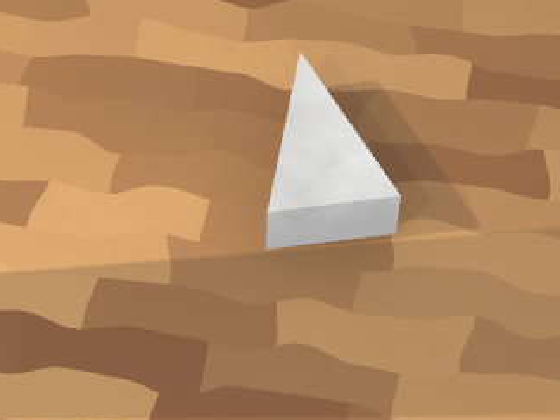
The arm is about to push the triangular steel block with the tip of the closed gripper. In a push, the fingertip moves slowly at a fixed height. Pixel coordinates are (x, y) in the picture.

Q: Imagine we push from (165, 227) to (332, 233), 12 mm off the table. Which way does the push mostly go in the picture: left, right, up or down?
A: right

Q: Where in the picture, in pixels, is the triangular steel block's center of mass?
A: (321, 170)

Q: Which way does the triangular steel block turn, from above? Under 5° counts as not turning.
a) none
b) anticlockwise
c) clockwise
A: b
